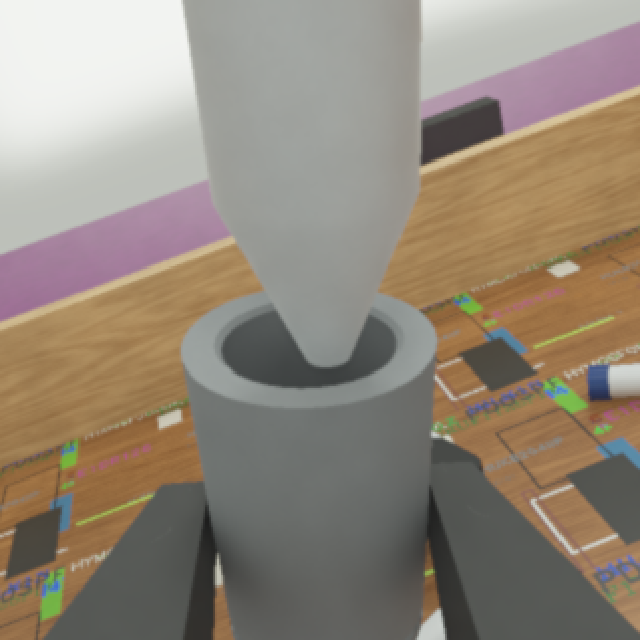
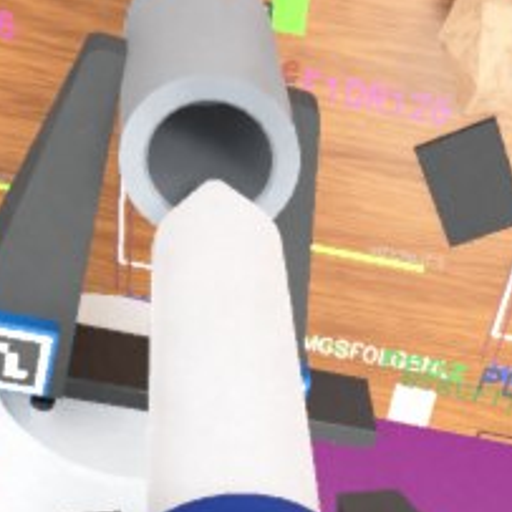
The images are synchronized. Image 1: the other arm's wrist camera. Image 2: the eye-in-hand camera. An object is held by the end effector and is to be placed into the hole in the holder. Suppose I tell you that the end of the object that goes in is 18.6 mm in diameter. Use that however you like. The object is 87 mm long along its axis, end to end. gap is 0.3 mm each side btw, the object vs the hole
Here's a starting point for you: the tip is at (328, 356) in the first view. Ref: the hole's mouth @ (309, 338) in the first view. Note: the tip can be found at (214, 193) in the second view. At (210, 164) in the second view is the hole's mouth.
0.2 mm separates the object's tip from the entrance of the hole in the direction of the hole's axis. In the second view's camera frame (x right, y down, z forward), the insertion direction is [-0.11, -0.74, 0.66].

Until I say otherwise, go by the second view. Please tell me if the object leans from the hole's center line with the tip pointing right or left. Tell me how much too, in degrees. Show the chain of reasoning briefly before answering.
Tip at (214, 193)
50 mm back along its center line: (227, 408)
If it were straight, that would be at (234, 412)
The difference has a component of 7.3 px left
At about 8.33 px/mm, that's 7.3 / 8.33 = 0.9 mm
Its rear end leans asin(0.9 / 50) = 1° that way, so its tip points right
=> 1° right

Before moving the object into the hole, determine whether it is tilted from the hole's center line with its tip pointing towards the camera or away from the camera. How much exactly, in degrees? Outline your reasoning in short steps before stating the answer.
Tip at (214, 193)
50 mm back along its center line: (227, 408)
If it were straight, that would be at (234, 412)
The difference has a component of 5.1 px towards the camera
At about 6.13 px/mm, that's 5.1 / 6.13 = 0.8 mm
Its rear end leans asin(0.8 / 50) = 1° that way, so its tip points away from the camera
=> 1° away

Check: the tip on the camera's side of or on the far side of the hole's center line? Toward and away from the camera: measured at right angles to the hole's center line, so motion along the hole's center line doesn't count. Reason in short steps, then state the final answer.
The second view: tip at (214, 193), hole at (210, 164)
The first view: tip at (328, 356), hole at (309, 338)
Let g be the gap along the axis, d the offset away from the second view's camera, and s the offset to the right in the second view
s ≈ 0.2 mm
In the second view it looks 4.3 mm out along the axis: 0.48 g + 0.88 d = 4.3
In the first view it looks -1.9 mm out along the axis: 0.89 g - 0.44 d + 0.16 s = -1.9
Solving: g = 0.2 mm, d = 4.8 mm
=> Far side

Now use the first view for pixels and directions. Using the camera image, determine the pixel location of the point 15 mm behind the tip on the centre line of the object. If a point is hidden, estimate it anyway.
(317, 209)

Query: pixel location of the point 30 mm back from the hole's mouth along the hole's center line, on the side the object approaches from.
(288, 13)

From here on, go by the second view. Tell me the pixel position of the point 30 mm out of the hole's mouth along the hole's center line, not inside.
(221, 280)

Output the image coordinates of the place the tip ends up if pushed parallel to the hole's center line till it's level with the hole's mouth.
(214, 192)

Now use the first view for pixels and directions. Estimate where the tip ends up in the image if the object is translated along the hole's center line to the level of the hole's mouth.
(328, 357)

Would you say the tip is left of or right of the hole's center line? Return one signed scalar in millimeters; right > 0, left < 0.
1.9

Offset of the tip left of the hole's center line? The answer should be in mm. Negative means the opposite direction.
-1.9
